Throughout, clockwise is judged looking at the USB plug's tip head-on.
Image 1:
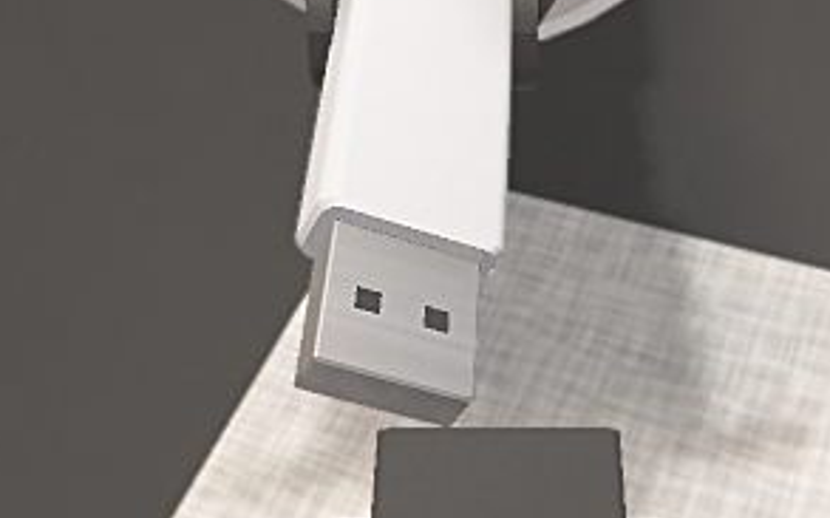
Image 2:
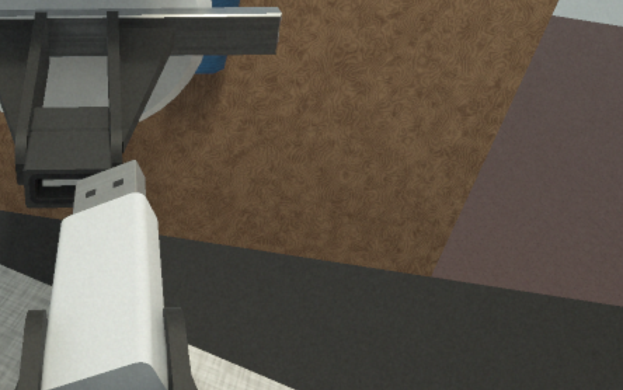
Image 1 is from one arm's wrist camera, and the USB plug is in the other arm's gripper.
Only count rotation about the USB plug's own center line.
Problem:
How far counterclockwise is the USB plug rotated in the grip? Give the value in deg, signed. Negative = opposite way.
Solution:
-25
